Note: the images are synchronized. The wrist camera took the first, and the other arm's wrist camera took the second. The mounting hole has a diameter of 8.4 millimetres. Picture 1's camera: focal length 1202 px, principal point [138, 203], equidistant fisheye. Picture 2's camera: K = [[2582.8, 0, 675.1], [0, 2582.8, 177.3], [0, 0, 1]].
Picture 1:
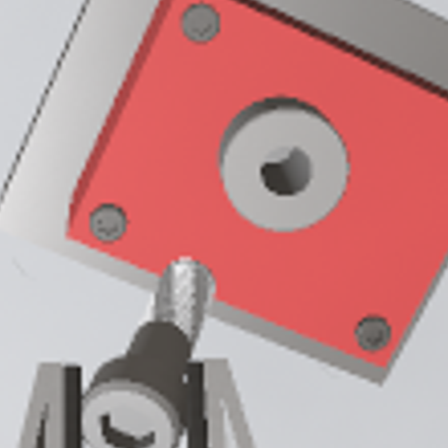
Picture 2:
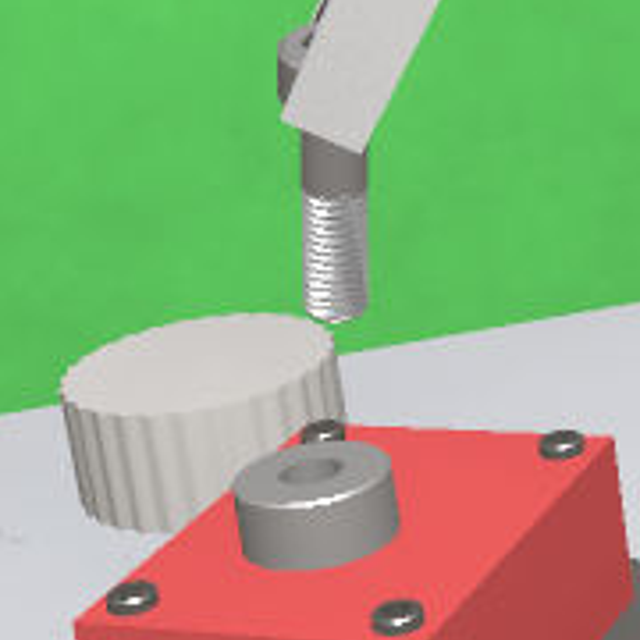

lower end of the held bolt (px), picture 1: [189, 282]
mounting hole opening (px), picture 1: [286, 171]
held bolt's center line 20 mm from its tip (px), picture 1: [157, 357]
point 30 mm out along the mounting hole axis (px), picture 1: [316, 228]
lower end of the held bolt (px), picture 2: [336, 306]
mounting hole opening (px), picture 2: [311, 471]
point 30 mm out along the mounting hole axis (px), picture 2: [274, 253]
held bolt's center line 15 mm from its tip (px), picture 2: [334, 199]
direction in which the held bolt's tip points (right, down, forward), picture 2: [-0.05, 0.86, 0.51]
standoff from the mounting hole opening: 28 mm
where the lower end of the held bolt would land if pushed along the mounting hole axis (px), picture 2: [369, 517]
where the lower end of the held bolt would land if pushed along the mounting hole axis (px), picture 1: [179, 222]

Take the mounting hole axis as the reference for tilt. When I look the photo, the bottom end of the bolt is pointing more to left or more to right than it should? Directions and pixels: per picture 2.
left

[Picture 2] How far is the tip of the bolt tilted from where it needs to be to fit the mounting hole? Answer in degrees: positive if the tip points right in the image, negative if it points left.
-7°

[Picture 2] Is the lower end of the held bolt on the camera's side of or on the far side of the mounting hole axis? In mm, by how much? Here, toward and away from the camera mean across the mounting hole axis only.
18 mm to the camera's side

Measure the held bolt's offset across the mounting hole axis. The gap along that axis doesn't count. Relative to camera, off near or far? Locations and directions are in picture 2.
Near

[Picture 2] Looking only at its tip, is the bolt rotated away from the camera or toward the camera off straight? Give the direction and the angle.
Away from the camera, 15°

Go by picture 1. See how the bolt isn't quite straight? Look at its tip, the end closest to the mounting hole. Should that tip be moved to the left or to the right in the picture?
Left

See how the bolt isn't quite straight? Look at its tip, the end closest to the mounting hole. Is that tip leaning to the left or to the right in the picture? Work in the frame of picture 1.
Right
